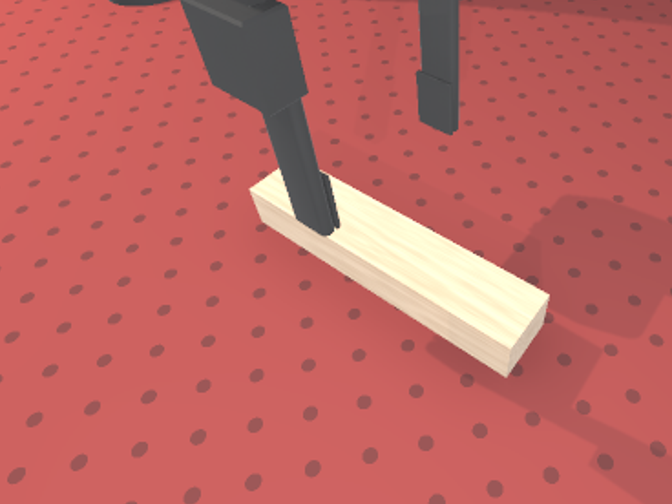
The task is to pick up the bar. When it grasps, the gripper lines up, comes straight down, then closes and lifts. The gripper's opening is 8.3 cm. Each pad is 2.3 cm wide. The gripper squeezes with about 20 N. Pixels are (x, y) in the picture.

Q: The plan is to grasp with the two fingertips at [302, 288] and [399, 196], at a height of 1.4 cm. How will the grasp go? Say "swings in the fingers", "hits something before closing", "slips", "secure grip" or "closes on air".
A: secure grip
